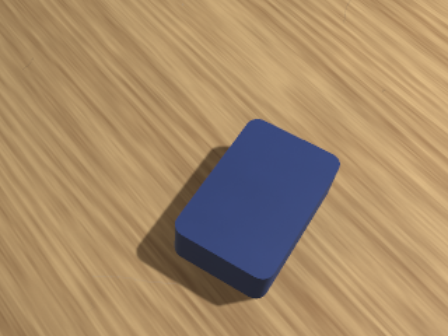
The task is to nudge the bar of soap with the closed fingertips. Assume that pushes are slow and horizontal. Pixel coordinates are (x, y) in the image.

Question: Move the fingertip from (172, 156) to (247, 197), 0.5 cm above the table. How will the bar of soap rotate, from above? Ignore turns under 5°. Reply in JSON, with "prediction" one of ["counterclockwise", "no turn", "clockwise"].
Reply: {"prediction": "clockwise"}
